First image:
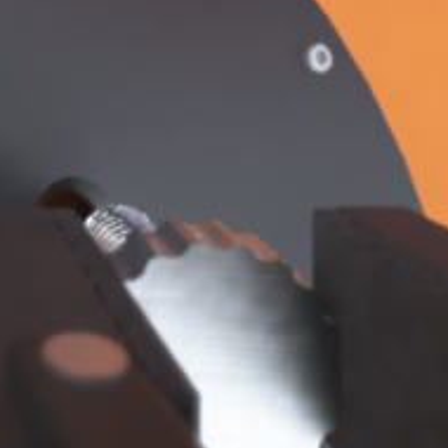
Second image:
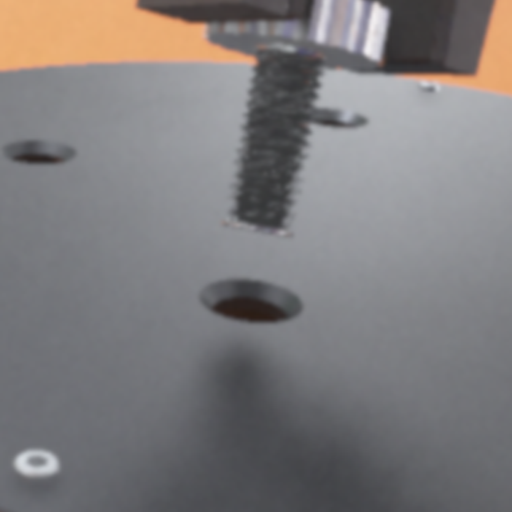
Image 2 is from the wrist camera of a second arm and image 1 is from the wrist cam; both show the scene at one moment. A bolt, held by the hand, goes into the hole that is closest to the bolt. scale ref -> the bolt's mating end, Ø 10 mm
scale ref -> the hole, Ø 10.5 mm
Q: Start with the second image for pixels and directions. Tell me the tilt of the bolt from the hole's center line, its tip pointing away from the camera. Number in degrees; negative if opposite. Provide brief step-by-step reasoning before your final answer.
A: If it were straight, the bolt would be seen about 69° from end-on
It's seen about 90° from end-on
Its rear end leans 90 - 69 = 21° away from the camera, so its tip points towards the camera
Answer: -21

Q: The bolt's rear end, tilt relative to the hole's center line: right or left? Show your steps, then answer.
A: Tip at (257, 231)
20 mm back along its center line: (285, 84)
If it were straight, that would be at (273, 87)
The difference has a component of 11.4 px right
At about 7.77 px/mm, that's 11.4 / 7.77 = 1.5 mm
Its rear end leans asin(1.5 / 20) = 4° that way, so its tip points left
Answer: right
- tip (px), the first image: (117, 240)
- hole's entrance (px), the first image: (75, 229)
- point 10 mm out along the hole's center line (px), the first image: (115, 239)
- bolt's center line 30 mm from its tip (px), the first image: (211, 369)
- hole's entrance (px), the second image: (250, 300)
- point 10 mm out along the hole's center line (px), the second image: (258, 233)
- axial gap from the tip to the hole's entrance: 10.2 mm
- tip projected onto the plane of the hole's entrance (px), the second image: (249, 300)
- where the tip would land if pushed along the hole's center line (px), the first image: (76, 230)
